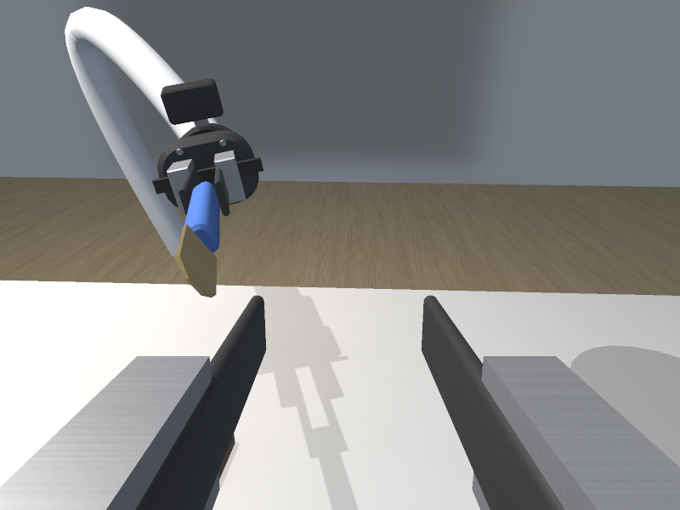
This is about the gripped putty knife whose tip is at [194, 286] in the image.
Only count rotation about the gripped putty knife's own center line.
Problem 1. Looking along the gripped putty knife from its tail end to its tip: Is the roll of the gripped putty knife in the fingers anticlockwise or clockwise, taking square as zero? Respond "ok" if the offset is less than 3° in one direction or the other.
clockwise
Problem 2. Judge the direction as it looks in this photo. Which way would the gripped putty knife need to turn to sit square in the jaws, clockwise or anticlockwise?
clockwise
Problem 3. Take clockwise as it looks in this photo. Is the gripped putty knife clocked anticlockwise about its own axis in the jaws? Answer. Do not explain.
yes
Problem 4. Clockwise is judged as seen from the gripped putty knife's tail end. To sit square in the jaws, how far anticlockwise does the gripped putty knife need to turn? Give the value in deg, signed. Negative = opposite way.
+22
